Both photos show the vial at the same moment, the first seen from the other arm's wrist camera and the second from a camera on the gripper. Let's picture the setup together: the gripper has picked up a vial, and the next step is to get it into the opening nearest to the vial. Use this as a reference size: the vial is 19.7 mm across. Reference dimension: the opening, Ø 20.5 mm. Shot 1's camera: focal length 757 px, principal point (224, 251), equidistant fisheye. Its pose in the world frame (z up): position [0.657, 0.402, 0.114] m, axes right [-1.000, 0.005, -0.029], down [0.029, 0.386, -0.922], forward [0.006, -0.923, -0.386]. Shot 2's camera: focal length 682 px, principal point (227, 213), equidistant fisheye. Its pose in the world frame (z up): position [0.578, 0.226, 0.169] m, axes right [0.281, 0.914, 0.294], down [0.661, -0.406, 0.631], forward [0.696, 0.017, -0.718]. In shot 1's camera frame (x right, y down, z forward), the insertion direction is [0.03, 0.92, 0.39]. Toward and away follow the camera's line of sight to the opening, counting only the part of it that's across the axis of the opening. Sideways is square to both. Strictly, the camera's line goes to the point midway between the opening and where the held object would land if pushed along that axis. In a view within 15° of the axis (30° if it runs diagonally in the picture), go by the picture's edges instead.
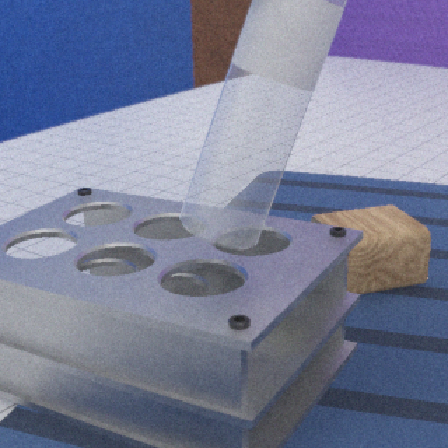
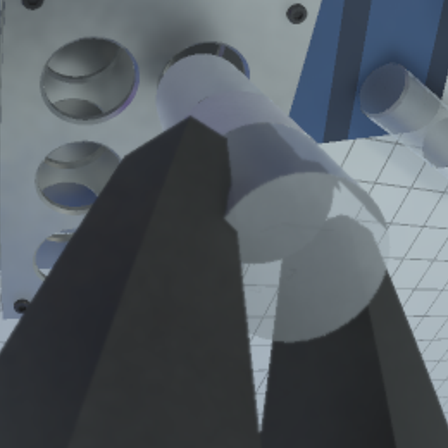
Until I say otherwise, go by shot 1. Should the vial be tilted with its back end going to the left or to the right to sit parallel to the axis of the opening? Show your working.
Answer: Tip at (217, 232)
50 mm back along its center line: (288, 32)
If it were straight, that would be at (210, 21)
The difference has a component of 77.7 px to the right
At about 4.51 px/mm, that's 77.7 / 4.51 = 17.2 mm
Its back end leans asin(17.2 / 50) = 20° that way, so its tip points to the left
Answer: left
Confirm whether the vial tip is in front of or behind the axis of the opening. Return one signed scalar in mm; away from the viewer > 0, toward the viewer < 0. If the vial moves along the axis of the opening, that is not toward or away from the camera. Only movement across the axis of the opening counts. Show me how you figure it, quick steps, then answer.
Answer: Shot 1: tip at (217, 232), opening at (202, 276)
Shot 2: tip at (201, 98), opening at (204, 84)
Let g be the gap along the axis, d the offset away from shot 1's camera, and s the offset to the right in shot 1
s ≈ 3.9 mm
In shot 1 it looks 10.4 mm out along the axis: 0.91 g + 0.41 d = 10.4
In shot 2 it looks -1.9 mm across the axis (right is positive): -1.0 d + 0.09 s = -1.9
Solving: g = 10.4 mm, d = 2.3 mm
Answer: 2.3
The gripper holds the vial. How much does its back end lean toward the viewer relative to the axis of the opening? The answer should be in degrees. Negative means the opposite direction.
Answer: 0
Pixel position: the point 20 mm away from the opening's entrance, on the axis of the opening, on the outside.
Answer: (199, 198)
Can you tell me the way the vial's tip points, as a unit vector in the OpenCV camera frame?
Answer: [-0.32, 0.88, 0.35]
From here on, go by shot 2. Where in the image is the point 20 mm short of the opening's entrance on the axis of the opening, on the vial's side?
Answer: (230, 131)
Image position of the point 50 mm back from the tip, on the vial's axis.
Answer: (247, 172)
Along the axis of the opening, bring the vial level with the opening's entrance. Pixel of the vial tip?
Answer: (189, 75)
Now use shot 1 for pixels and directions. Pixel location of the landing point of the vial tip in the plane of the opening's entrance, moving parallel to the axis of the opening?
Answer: (218, 272)
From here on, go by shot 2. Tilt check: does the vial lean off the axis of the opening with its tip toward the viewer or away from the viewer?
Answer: away
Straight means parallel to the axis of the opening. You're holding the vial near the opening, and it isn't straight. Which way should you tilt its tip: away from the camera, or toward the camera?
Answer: toward
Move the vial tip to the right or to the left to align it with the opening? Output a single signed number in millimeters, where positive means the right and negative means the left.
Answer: 2.0
